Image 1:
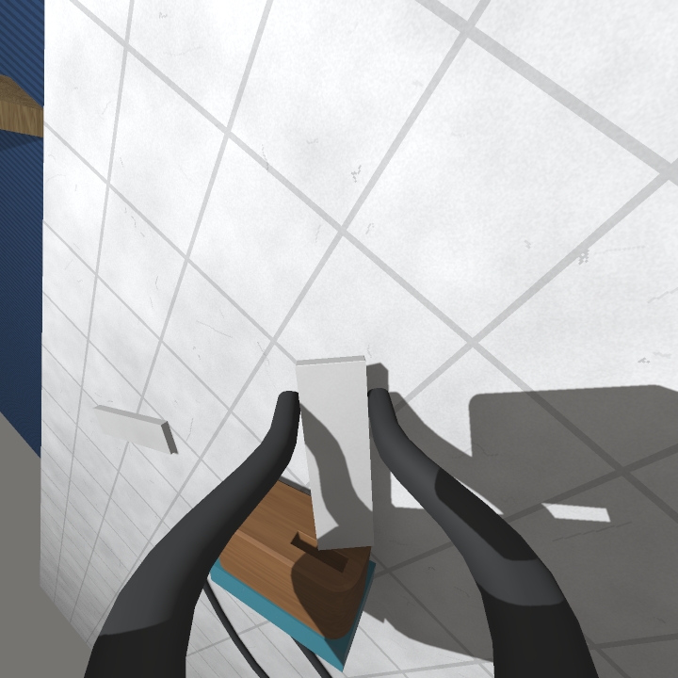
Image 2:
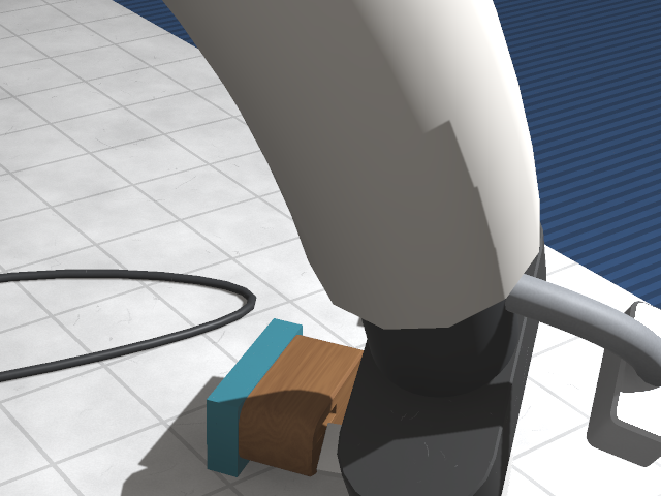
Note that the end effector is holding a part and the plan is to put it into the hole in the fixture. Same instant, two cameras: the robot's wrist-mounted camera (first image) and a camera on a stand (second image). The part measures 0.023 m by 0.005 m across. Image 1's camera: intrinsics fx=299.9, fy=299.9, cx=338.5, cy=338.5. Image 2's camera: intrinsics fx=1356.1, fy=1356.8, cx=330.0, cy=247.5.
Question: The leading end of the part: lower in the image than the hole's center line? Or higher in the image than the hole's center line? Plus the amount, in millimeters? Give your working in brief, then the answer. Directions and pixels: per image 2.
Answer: Tip at (322, 448), hole at (326, 423)
Gap along the axis ≈ 1.8 mm
Pushed straight in, it lands at (318, 447)
Its miss has a component of 25.2 px down in the image
Scale that way ≈ 2.29 px/mm
Offset = 25.2 / 2.29 = 11.0 mm
Answer: lower, 11.0 mm
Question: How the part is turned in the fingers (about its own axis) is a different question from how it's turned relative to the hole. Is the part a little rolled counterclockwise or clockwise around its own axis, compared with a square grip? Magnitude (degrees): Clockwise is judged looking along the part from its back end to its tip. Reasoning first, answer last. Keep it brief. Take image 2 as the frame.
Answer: Across its tip, its midline runs from (316, 471) to (328, 424)
Square in the fingers, that would run from (316, 471) to (328, 424)
So it's rolled about 0°
Answer: 0°
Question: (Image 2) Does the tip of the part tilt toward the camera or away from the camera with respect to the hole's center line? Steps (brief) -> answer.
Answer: If it were straight, the part would be seen about 74° from end-on
It's seen about 81° from end-on
Its back end leans 81 - 74 = 7° away from the camera, so its tip points toward the camera
Answer: toward
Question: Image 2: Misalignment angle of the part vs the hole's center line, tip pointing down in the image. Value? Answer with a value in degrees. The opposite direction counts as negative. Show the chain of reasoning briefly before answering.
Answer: Tip at (322, 448)
50 mm back along its center line: (434, 467)
If it were straight, that would be at (430, 477)
The difference has a component of 10.0 px up in the image
At about 2.34 px/mm, that's 10.0 / 2.34 = 4.3 mm
Its back end leans asin(4.3 / 50) = 5° that way, so its tip points down in the image
Answer: 5
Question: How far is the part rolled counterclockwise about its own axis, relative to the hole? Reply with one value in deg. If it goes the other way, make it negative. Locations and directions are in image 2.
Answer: 27
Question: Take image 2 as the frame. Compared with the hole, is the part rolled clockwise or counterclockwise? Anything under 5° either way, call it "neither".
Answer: counterclockwise
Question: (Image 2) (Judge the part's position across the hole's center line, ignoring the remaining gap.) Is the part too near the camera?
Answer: Yes
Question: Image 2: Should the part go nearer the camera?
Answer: No
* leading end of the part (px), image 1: (345, 542)
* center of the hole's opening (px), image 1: (319, 550)
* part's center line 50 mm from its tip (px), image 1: (337, 442)
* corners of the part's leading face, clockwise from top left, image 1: (318, 539), (372, 534), (374, 546), (318, 550)
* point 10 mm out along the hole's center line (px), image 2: (347, 428)
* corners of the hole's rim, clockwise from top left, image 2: (336, 403), (336, 414), (316, 443), (317, 432)
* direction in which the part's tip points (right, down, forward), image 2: [-0.98, -0.15, 0.17]
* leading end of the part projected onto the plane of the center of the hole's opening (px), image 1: (345, 545)
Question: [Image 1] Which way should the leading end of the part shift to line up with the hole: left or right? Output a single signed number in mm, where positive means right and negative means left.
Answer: -10.9
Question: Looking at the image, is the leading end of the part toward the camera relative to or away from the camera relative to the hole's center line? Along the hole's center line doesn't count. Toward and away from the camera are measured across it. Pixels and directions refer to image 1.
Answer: away
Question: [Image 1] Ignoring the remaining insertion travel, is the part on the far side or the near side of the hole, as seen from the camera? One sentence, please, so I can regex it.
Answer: It is on the far side.
